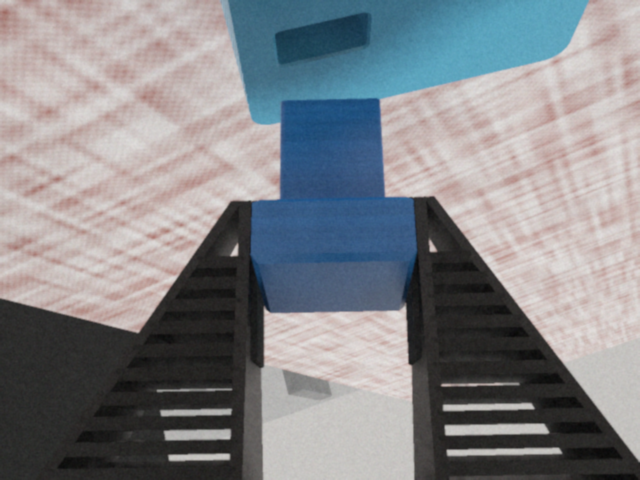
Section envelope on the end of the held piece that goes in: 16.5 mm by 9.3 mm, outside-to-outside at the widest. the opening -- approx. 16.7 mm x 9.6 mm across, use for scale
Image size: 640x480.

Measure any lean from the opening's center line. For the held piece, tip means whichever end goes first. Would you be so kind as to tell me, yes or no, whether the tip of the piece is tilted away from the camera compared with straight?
Yes
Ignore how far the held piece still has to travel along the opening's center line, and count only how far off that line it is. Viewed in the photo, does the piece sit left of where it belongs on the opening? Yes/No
Yes
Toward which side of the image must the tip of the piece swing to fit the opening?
Left
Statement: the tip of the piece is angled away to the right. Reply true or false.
true
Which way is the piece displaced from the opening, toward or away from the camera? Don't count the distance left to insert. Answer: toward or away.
toward
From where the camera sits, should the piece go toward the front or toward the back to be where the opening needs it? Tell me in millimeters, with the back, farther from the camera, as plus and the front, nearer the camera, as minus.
+0.7 mm
